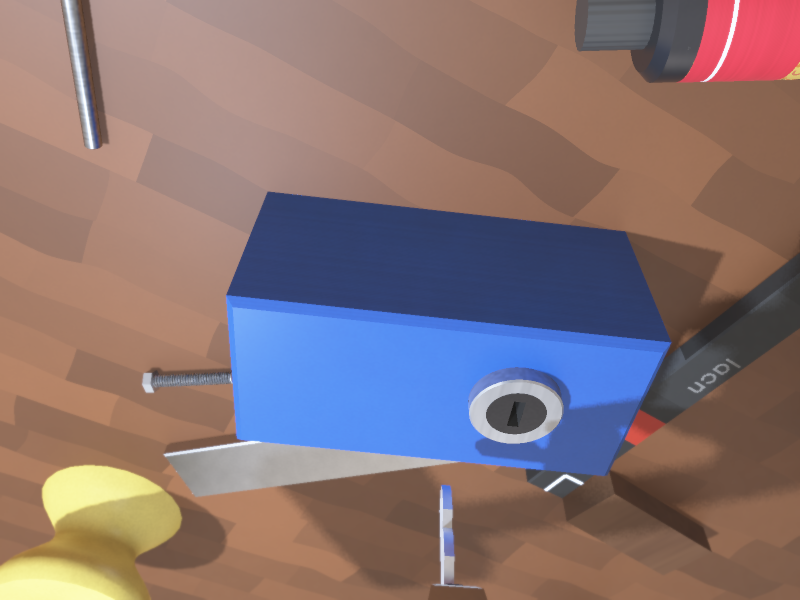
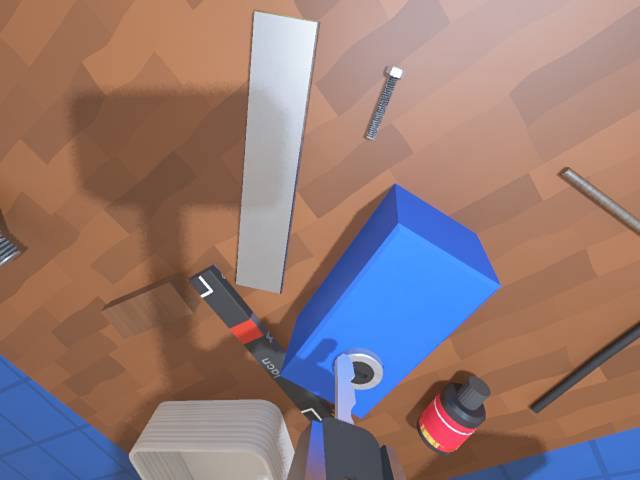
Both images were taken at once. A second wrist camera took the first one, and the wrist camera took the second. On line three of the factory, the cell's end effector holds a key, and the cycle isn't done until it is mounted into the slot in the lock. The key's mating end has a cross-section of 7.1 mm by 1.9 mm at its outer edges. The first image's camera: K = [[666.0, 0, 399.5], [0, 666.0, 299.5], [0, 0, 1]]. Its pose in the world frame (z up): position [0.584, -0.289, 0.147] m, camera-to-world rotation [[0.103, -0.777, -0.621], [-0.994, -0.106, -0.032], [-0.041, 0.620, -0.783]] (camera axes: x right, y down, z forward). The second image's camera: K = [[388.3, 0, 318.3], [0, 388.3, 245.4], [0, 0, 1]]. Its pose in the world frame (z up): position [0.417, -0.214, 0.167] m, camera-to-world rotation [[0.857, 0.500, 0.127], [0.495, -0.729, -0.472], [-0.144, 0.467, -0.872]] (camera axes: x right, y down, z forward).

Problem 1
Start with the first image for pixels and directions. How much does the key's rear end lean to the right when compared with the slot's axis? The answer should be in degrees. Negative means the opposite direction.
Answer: 1
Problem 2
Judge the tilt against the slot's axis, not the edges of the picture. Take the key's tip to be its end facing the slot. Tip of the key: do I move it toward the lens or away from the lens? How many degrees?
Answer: Toward the lens, 7°
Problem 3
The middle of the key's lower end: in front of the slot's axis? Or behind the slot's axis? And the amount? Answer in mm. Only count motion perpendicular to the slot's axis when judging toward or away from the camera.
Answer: 10.8 mm behind
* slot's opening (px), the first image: (516, 414)
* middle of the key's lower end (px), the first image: (445, 488)
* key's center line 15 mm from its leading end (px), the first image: (447, 546)
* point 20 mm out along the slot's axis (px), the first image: (526, 492)
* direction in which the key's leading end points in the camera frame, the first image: [0.03, -0.52, 0.85]
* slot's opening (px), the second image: (358, 372)
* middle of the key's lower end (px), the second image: (344, 356)
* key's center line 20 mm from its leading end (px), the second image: (346, 402)
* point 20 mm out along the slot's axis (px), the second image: (355, 413)
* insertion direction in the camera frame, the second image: [0.14, -0.47, 0.87]
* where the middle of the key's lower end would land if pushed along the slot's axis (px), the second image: (347, 336)
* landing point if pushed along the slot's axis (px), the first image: (444, 449)
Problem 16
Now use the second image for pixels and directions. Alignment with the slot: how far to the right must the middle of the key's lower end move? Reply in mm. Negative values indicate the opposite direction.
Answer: 6.0
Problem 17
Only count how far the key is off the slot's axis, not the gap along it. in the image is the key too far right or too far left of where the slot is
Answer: too far left
